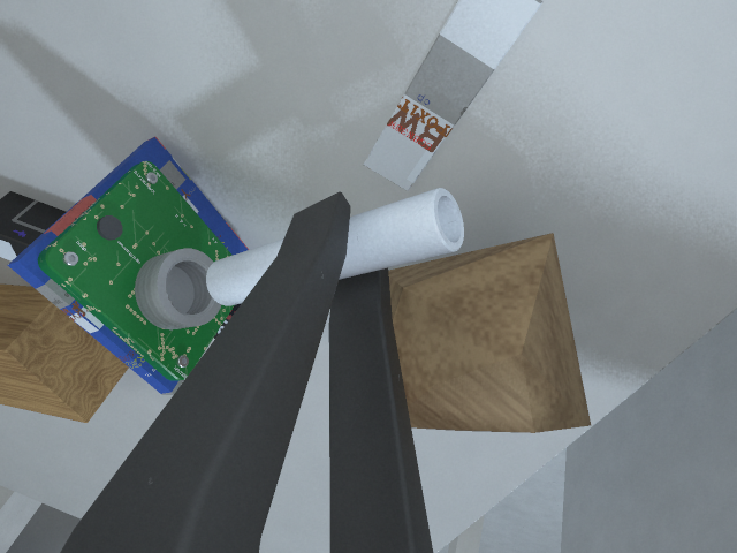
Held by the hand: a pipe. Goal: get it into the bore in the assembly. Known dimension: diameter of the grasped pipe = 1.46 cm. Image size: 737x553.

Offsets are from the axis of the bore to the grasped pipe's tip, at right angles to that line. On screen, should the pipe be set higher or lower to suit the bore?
higher
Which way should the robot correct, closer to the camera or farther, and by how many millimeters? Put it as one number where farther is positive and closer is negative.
-2.2 mm
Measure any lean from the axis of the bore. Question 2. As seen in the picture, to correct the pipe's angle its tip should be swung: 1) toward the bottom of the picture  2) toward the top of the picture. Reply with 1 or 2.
2
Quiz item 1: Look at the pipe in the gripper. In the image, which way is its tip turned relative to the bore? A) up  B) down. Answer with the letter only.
B
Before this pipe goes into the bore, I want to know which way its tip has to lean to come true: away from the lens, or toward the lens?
Toward the lens
